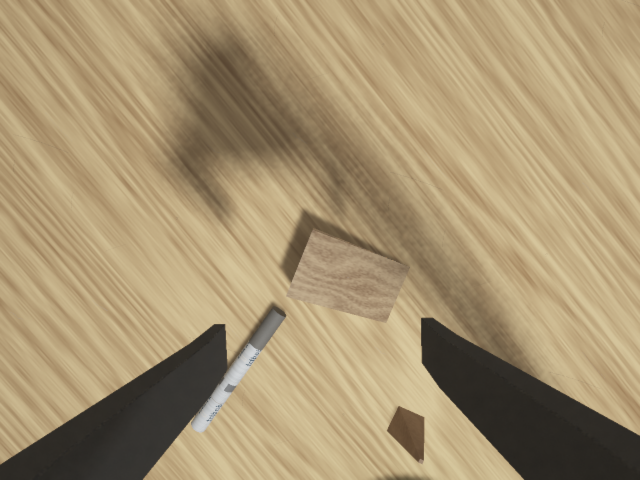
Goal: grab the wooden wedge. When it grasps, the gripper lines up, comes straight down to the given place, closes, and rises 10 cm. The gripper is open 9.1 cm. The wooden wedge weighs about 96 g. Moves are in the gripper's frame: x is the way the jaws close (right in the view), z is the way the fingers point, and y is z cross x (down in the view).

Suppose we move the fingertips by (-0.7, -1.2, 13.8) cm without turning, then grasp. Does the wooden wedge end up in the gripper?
No

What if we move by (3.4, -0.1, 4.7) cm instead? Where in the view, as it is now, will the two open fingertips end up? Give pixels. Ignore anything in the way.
(304, 313) and (453, 309)

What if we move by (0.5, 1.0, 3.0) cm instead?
(250, 342) and (412, 337)

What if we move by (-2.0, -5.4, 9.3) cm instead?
(231, 227) and (354, 223)

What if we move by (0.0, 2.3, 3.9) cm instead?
(247, 359) and (401, 354)

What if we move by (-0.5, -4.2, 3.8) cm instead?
(233, 249) and (391, 244)

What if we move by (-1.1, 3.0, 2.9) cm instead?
(223, 379) and (385, 374)

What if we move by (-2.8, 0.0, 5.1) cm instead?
(204, 316) and (350, 311)

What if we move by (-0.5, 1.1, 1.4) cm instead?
(225, 356) and (402, 351)
